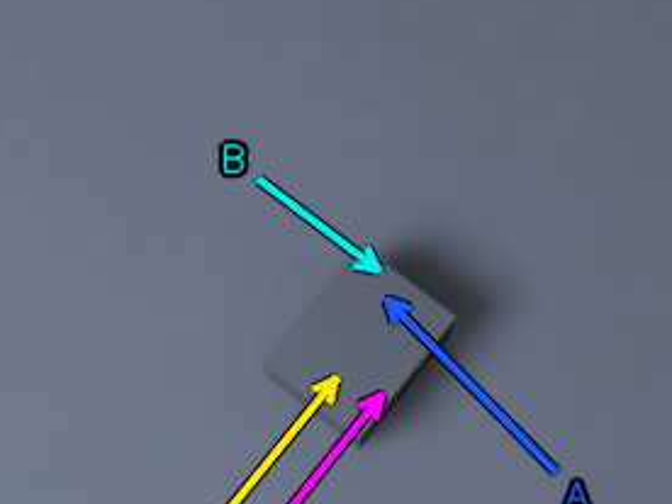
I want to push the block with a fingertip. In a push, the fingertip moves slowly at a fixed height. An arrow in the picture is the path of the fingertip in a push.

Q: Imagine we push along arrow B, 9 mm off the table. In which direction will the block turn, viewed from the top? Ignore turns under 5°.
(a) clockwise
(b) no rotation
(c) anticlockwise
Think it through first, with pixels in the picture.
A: The push goes from (259, 180) to (377, 269).
In the picture, it goes mostly right.
The center of mass is at (359, 348).
The push's line passes above the center of mass.
Pushing right, above the center of mass, turns it clockwise.
Answer: a
